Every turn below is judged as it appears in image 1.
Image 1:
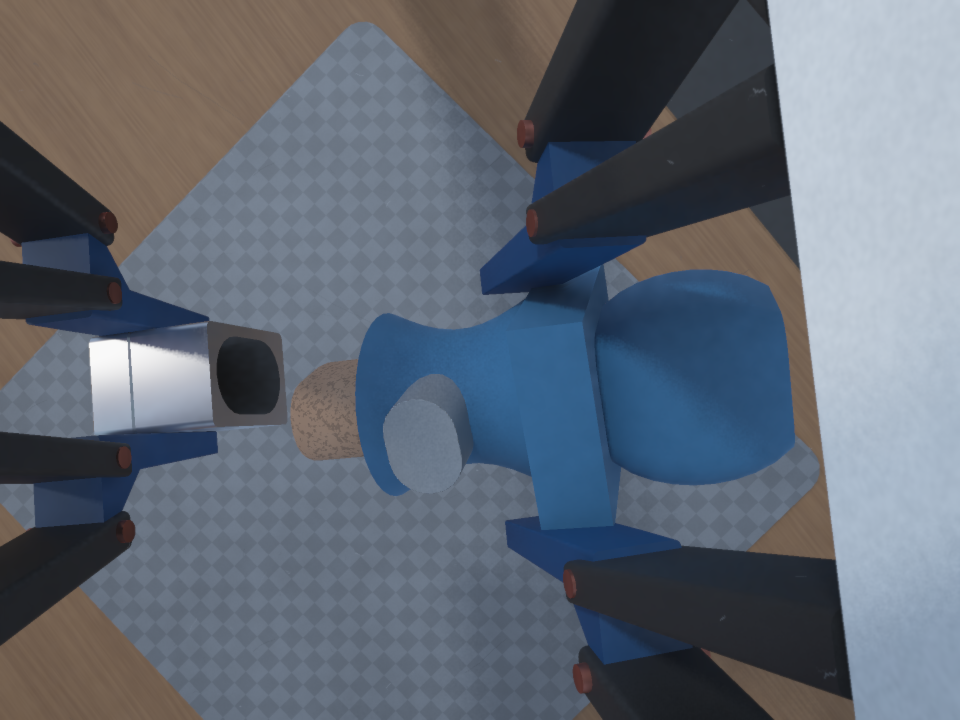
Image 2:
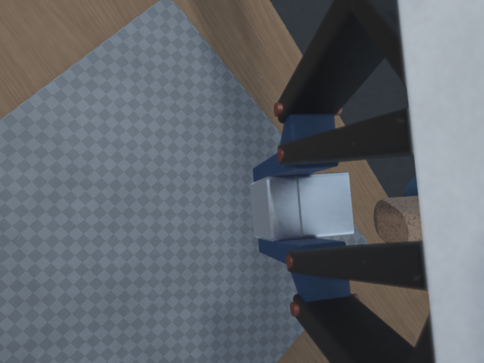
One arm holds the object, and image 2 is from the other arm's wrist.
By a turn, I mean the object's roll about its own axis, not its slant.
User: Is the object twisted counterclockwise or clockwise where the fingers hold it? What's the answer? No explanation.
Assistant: Counterclockwise

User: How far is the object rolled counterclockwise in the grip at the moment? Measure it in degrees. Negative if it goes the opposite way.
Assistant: 20
